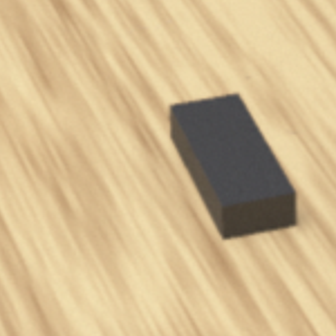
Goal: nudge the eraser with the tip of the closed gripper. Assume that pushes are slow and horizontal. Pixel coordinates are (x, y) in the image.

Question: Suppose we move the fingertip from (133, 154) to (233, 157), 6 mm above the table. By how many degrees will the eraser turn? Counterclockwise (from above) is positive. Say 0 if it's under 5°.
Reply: -32
